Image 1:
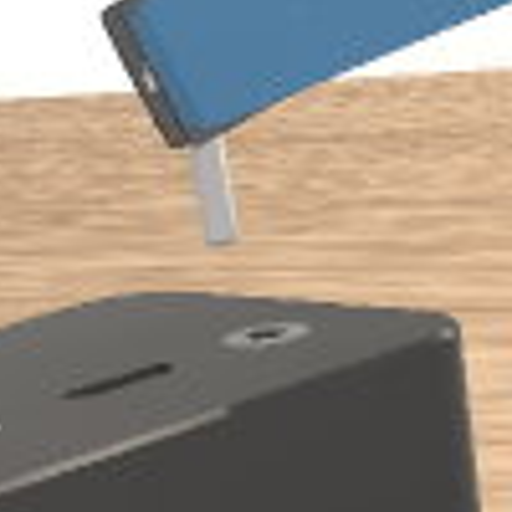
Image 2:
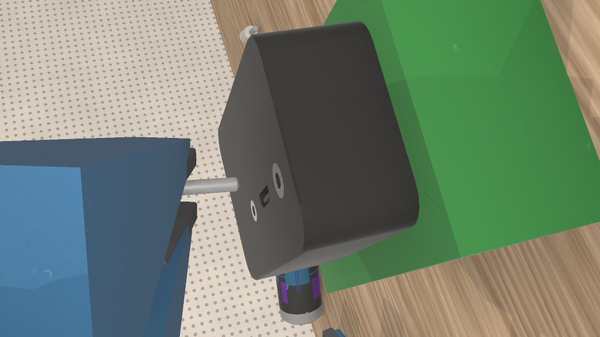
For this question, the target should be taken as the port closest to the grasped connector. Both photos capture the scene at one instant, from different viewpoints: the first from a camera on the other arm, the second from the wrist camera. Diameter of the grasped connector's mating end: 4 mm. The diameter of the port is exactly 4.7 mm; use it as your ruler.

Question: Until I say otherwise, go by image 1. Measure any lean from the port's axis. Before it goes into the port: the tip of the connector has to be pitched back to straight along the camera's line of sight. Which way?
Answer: Away from the lens
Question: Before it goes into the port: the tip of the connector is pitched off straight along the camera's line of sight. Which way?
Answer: Toward the lens
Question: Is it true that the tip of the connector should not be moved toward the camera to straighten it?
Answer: Yes
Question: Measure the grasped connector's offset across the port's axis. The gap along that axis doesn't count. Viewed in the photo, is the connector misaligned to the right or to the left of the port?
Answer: Left
